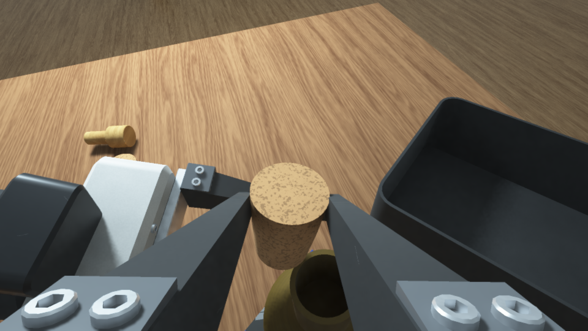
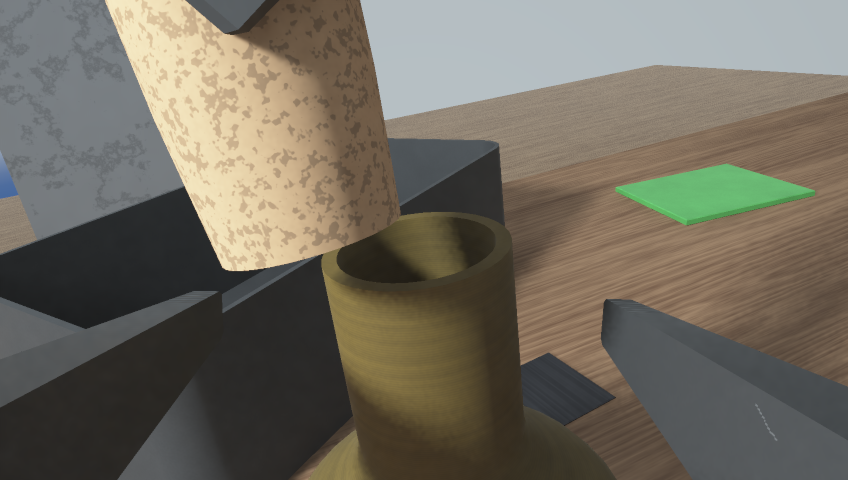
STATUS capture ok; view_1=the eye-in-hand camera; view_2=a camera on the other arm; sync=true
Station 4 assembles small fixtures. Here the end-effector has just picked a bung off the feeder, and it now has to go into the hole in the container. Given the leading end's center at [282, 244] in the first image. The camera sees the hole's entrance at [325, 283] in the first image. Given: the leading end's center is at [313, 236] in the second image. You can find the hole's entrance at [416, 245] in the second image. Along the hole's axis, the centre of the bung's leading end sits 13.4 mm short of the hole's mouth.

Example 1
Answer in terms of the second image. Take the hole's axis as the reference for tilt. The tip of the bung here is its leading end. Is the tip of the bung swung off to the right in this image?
Yes.
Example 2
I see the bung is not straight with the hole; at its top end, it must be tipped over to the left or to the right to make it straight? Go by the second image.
It must be tipped to the right.
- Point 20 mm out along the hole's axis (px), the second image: [402, 147]
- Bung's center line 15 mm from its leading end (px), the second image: [283, 140]
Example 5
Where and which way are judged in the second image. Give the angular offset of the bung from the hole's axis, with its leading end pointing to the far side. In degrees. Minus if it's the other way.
-9
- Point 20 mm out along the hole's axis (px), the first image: [327, 270]
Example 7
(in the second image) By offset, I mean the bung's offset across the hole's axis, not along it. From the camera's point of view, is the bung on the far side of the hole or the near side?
The near side
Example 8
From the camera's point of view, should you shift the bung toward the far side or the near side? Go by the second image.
The far side
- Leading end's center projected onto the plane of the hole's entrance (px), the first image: [284, 254]
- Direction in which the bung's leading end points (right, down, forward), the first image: [-0.11, 0.71, 0.70]
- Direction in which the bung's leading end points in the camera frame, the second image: [0.25, 0.94, 0.23]
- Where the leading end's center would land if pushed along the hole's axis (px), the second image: [329, 313]
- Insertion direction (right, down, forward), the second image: [0.12, 0.92, 0.38]
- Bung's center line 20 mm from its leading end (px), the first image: [285, 223]
